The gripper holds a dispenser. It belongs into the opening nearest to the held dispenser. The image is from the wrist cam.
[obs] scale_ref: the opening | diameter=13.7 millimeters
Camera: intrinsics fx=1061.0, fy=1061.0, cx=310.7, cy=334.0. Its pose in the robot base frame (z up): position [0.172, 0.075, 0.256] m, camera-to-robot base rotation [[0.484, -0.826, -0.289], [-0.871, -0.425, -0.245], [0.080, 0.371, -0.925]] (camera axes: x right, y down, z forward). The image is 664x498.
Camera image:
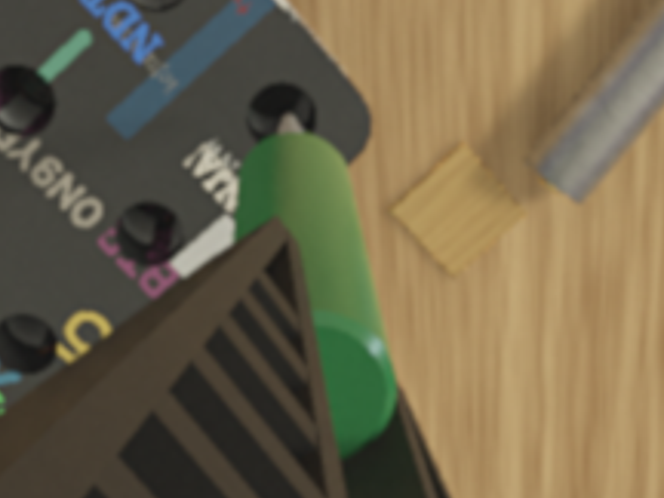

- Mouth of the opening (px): (281, 118)
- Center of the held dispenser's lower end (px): (289, 120)
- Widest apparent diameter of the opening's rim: 71 px
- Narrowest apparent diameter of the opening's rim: 70 px
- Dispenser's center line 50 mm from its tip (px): (295, 213)
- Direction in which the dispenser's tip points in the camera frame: [-0.04, -0.43, 0.90]
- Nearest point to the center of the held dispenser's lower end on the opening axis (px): (286, 135)
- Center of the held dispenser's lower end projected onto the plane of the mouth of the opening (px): (283, 104)
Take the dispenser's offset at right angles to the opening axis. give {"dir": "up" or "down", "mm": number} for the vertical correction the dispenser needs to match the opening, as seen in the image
{"dir": "down", "mm": 3}
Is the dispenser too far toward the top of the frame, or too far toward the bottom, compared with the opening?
Too far toward the top
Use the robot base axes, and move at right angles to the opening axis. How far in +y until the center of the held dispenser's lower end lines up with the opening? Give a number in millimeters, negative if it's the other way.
-1
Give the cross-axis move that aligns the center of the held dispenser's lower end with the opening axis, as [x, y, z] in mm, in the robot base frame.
[-2.4, -0.9, 0.0]
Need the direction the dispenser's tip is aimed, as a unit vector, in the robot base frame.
[0.08, -0.01, -1.00]
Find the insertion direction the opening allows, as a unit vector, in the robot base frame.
[0.00, 0.00, -1.00]
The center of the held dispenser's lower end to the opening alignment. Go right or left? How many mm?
0 mm
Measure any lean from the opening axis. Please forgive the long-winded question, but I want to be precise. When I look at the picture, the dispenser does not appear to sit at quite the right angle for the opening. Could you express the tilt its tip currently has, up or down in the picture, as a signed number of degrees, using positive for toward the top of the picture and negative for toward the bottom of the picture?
+4°
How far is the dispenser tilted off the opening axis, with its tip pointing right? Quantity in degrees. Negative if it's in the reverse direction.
+2
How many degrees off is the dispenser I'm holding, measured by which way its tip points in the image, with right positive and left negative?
2°
